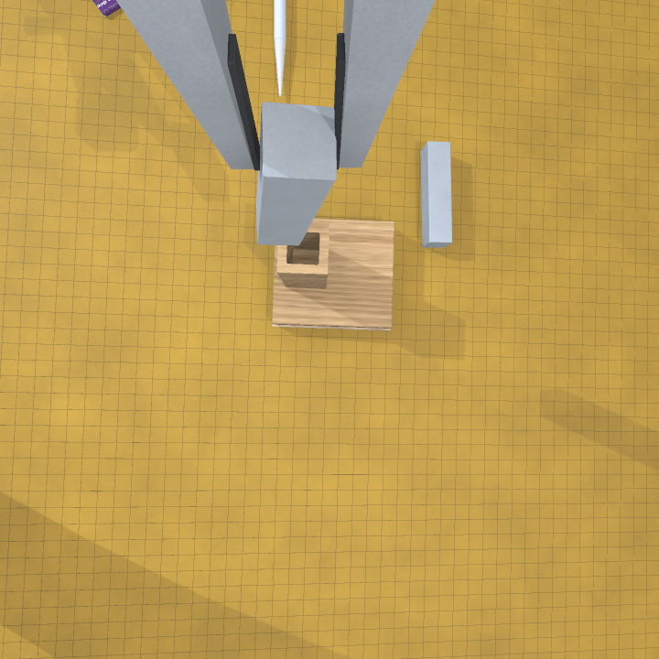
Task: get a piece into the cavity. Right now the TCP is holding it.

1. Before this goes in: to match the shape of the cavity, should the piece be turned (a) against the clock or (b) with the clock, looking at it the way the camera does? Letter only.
b
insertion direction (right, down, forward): [-0.02, 0.03, 1.00]
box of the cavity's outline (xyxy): [286, 231, 319, 264]
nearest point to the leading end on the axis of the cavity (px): [296, 214]
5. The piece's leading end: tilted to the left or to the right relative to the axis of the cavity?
left
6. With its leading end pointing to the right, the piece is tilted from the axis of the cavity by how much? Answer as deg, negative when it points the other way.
-10
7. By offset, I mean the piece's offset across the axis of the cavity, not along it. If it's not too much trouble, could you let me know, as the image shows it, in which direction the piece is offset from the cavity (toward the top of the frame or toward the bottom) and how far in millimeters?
Toward the bottom of the frame, 4.8 mm
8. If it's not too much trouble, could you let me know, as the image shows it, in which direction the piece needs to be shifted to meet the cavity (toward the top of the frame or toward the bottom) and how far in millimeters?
Toward the top of the frame, 4.8 mm
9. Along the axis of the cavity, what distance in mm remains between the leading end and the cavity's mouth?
Can't tell exactly from nearly end-on: probably 59 to 87 mm. A look from the side would settle it.
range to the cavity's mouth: 27.6 cm
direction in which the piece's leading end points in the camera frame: [-0.19, 0.01, 0.98]
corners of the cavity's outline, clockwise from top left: [287, 231], [319, 232], [318, 264], [286, 263]
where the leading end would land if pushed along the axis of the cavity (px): [289, 255]
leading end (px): [278, 224]
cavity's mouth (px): [303, 248]
